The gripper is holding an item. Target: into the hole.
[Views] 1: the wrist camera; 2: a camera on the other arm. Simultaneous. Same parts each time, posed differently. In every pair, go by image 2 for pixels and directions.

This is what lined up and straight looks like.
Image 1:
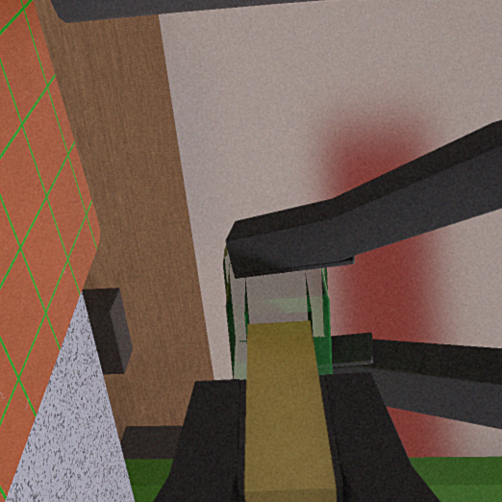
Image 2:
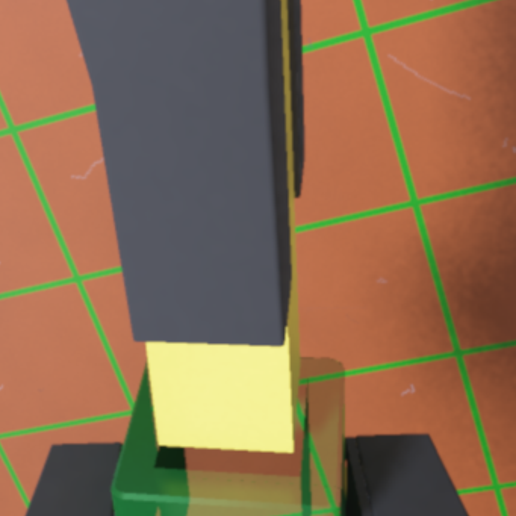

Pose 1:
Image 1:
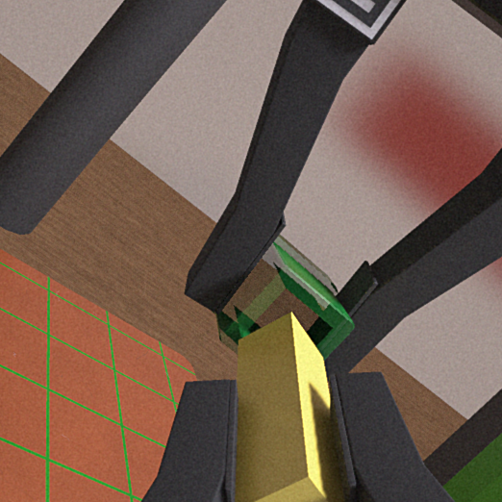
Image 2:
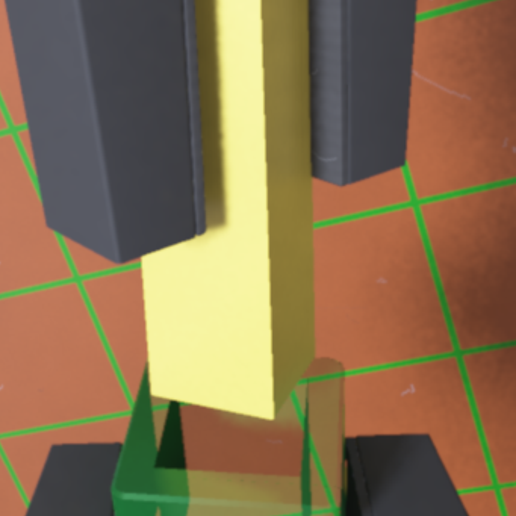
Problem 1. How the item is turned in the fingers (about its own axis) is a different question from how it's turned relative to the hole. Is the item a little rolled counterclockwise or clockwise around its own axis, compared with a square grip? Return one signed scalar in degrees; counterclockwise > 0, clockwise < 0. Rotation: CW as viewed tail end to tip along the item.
+28
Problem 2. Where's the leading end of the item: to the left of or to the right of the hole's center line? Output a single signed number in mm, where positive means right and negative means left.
+1
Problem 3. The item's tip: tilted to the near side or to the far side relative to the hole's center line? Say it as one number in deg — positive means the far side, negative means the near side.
-10
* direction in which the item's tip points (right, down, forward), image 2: [0.06, 0.95, 0.31]
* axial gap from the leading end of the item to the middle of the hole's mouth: 4 mm

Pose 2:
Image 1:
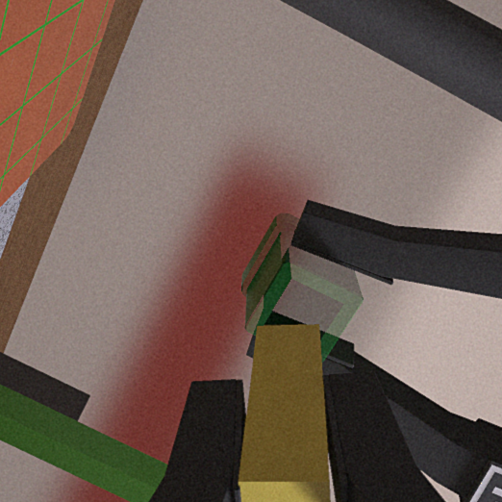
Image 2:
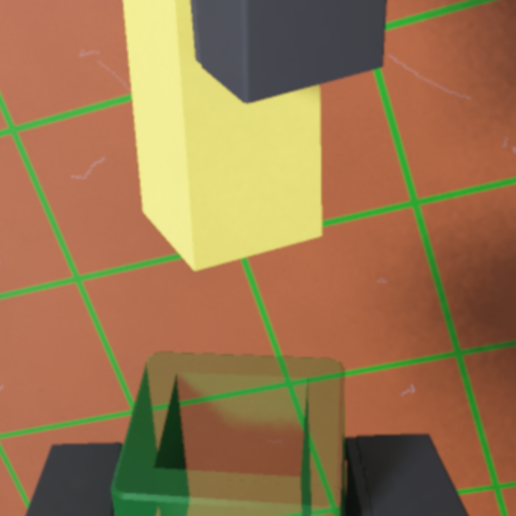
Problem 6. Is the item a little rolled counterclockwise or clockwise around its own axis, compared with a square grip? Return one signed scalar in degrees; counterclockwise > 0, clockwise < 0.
0
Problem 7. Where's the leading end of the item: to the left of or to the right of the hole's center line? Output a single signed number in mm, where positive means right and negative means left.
+1
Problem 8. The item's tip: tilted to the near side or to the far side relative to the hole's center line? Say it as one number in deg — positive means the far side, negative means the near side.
-3
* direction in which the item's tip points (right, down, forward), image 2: [0.08, 0.90, 0.42]
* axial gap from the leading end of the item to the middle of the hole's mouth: 21 mm
